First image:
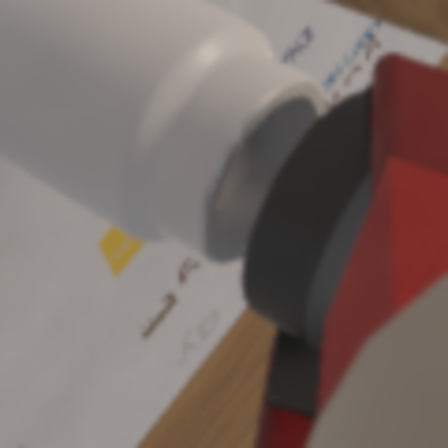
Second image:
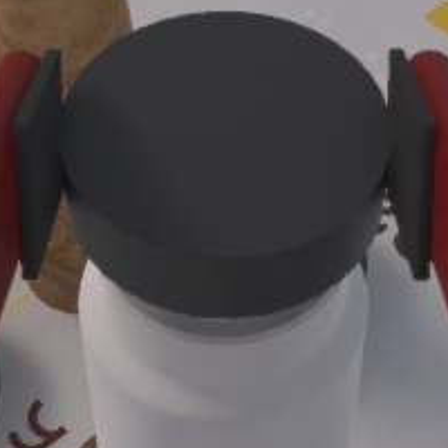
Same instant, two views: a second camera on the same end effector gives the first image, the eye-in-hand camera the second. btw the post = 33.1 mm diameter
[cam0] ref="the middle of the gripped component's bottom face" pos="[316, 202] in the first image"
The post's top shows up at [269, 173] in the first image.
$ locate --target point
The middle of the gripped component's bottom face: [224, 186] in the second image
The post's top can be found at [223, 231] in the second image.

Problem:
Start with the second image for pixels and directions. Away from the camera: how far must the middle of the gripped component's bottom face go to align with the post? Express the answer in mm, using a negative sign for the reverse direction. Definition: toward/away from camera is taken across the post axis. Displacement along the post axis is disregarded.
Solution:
0.5

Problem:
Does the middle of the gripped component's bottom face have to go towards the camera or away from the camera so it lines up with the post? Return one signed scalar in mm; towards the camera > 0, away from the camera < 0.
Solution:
-0.5
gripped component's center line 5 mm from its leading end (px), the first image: [342, 217]
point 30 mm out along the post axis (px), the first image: [429, 262]
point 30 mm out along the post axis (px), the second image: [222, 67]
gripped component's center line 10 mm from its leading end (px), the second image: [224, 132]
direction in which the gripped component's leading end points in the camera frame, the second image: [0.01, 0.72, 0.69]
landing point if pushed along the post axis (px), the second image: [224, 234]
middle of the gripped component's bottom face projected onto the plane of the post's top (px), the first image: [266, 175]
